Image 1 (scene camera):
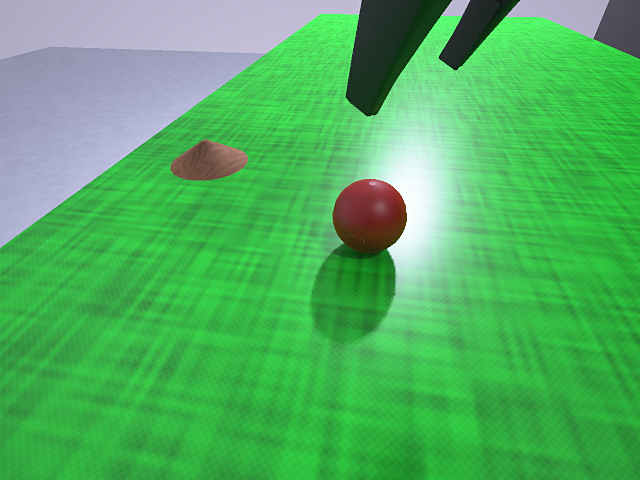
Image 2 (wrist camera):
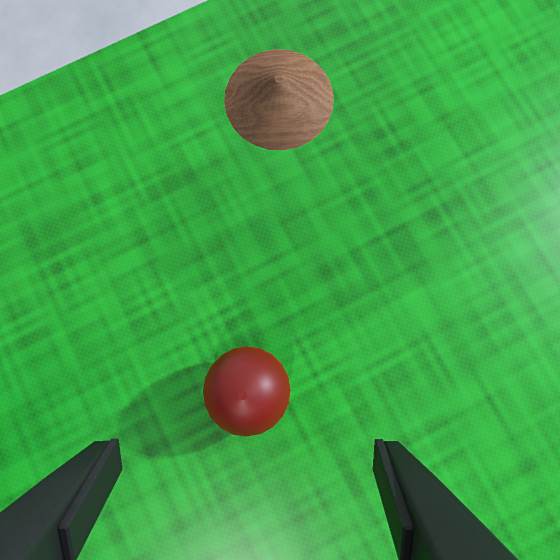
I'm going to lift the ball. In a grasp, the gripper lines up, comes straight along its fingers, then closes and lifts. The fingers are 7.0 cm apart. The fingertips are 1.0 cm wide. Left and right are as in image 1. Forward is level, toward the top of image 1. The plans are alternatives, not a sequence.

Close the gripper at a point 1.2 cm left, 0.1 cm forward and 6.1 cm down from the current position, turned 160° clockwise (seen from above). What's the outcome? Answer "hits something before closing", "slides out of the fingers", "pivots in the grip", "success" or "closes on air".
success

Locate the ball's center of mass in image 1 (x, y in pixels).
(369, 216)

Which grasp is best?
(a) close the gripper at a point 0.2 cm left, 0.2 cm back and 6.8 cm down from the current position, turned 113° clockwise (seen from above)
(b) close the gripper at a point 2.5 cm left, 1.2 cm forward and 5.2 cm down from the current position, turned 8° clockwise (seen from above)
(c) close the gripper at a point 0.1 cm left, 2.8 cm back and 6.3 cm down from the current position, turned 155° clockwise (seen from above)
(a)

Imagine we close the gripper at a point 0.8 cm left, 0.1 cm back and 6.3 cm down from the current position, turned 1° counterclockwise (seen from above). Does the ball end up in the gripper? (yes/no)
yes
